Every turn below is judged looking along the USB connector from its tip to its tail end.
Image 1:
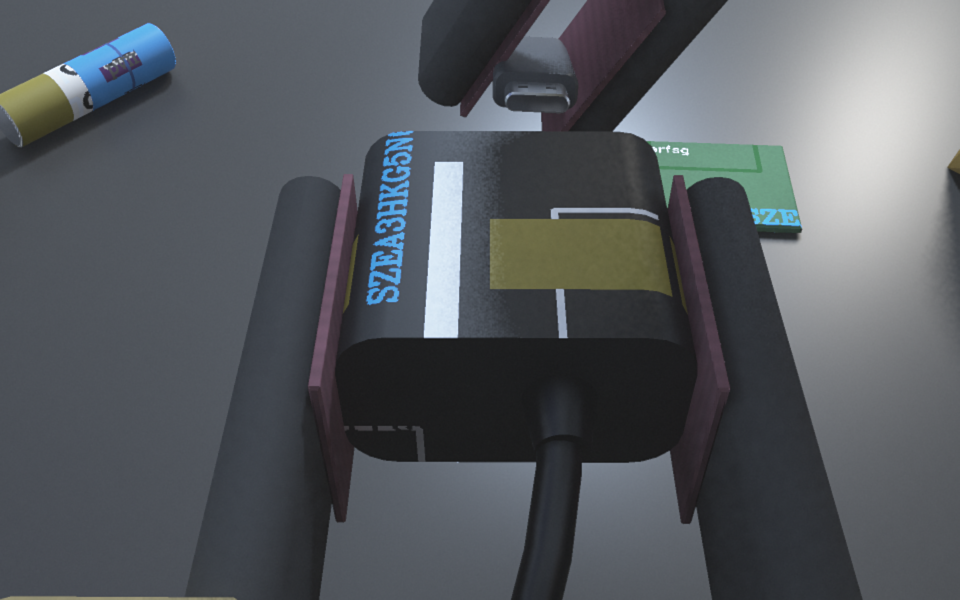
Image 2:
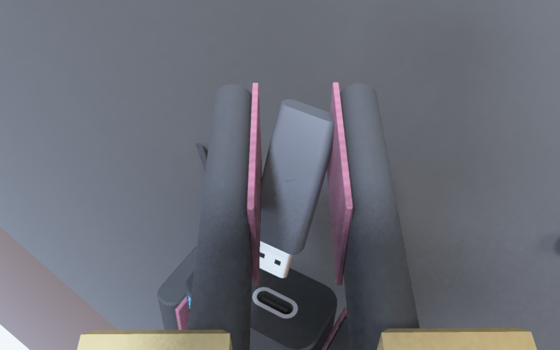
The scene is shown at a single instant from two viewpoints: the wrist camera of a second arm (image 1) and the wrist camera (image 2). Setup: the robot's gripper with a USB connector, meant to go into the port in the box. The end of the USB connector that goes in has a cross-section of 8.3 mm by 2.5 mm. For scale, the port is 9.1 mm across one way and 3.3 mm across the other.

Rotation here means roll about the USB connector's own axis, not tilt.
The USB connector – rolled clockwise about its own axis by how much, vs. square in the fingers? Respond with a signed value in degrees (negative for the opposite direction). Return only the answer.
-25
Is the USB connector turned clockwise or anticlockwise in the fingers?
anticlockwise
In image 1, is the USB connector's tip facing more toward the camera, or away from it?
toward
